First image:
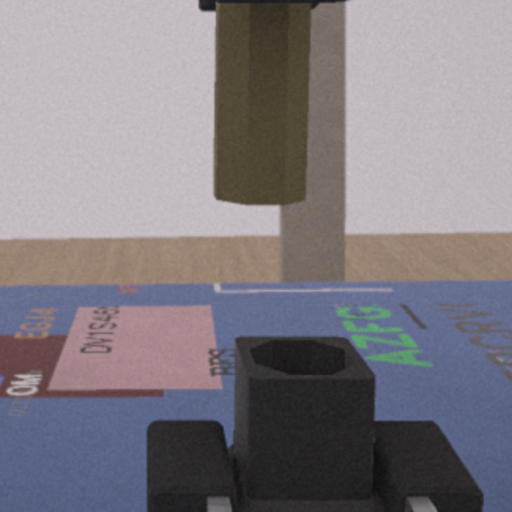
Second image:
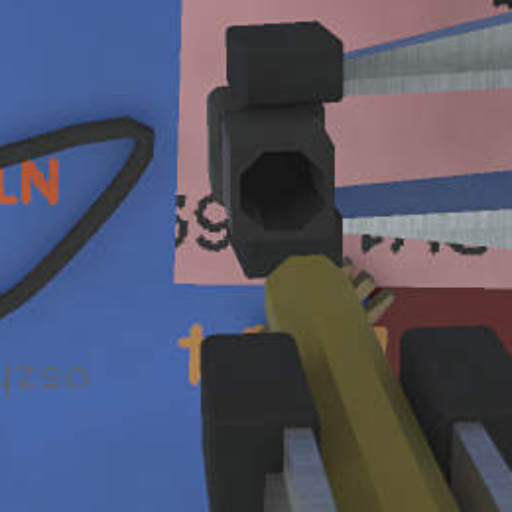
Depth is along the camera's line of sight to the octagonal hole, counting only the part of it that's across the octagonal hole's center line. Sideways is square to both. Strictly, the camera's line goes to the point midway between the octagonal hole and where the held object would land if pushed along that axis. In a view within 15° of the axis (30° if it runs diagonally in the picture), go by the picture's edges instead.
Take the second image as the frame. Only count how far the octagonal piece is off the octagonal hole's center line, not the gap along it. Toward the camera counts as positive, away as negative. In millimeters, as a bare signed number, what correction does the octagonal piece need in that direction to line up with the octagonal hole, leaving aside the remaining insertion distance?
5.3
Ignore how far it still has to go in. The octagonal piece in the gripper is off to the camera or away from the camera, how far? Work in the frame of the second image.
Away from the camera, 5.3 mm.
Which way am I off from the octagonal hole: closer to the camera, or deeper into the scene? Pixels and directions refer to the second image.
Deeper into the scene.
